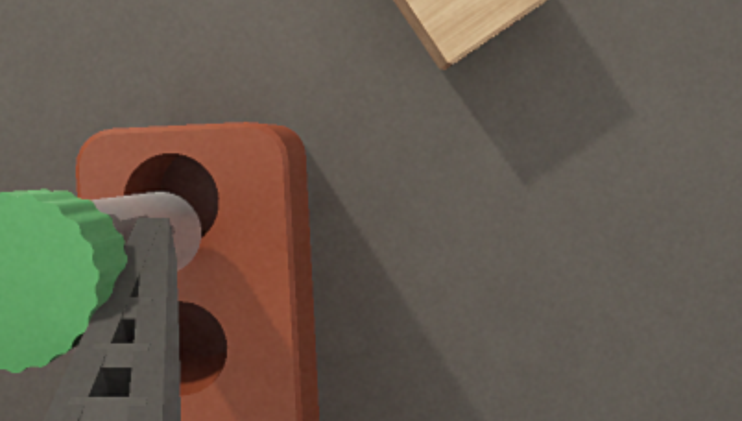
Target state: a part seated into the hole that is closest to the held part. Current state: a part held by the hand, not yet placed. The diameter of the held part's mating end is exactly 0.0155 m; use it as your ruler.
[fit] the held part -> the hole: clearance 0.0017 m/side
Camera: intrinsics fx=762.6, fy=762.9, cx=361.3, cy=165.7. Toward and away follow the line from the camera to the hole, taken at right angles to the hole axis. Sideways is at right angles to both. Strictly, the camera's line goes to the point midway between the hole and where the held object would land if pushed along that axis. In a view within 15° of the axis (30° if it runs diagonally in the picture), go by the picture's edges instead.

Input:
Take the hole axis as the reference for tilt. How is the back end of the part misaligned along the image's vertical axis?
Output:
Tilted up
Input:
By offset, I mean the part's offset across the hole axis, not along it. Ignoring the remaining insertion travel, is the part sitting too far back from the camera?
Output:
Yes.
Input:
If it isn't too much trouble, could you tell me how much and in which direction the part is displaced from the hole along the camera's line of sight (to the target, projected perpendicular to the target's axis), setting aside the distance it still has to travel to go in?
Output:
2.5 mm away from the camera
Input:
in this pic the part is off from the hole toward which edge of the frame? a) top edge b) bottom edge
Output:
b
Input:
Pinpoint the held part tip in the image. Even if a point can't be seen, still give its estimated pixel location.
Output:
(161, 233)
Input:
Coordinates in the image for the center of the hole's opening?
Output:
(171, 201)
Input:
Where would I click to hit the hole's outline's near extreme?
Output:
(215, 182)
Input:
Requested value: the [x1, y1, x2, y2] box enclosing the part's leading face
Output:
[124, 196, 198, 269]
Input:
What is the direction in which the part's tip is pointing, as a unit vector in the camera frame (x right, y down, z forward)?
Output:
[0.00, 0.00, 1.00]
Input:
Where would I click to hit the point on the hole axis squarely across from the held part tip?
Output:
(163, 203)
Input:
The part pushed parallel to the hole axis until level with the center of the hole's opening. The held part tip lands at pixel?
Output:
(169, 229)
